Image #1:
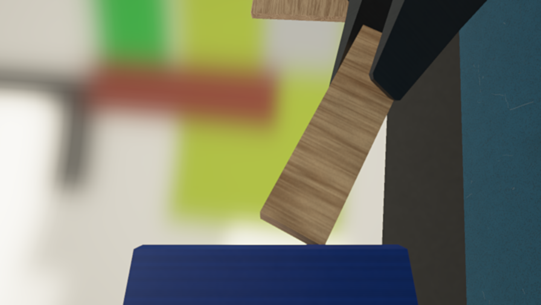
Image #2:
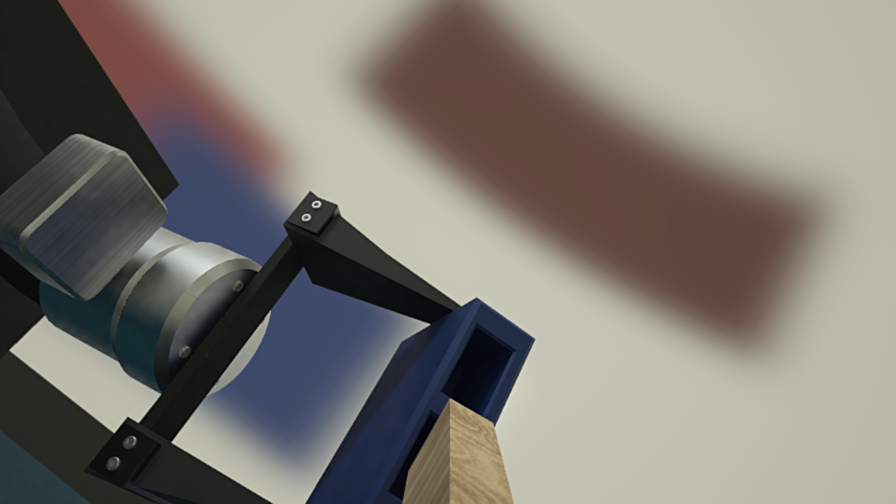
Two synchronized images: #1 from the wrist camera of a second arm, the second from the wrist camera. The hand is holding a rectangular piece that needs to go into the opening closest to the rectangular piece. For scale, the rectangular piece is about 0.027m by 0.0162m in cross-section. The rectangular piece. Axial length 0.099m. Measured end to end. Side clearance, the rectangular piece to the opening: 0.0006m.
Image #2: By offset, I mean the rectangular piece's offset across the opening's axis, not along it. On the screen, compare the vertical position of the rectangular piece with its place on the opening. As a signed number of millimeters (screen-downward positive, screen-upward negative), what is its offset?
-5.4 mm

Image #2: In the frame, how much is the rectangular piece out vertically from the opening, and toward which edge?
5.4 mm, toward the top edge

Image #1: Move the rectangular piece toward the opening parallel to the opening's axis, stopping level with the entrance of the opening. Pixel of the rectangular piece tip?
[290, 252]

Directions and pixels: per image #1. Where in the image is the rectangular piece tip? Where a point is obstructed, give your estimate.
[289, 231]

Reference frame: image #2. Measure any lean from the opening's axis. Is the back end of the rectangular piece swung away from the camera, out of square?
No

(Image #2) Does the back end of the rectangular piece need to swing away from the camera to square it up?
Yes

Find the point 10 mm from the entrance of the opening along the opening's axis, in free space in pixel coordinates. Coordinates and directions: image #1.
[306, 227]

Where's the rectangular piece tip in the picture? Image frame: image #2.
[450, 446]

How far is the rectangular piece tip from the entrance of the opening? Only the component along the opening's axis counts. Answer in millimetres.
8.2 mm

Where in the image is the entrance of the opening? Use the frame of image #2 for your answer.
[432, 465]

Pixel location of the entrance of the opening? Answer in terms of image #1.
[307, 252]

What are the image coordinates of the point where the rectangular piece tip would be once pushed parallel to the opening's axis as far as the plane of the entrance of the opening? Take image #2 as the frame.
[441, 447]

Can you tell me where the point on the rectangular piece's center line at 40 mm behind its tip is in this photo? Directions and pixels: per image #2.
[451, 498]

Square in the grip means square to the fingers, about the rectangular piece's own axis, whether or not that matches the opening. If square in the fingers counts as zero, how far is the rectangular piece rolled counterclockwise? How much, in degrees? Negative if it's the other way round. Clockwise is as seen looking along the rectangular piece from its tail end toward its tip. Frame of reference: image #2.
-30

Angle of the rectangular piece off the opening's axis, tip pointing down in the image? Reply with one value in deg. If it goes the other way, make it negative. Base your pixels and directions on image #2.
-19

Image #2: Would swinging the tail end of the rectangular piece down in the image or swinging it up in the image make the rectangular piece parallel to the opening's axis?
Up

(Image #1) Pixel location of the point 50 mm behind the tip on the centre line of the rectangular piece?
[342, 129]

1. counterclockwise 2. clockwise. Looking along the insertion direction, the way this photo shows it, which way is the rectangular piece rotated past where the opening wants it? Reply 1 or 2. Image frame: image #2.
1

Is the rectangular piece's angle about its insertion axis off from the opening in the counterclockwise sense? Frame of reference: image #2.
Yes.
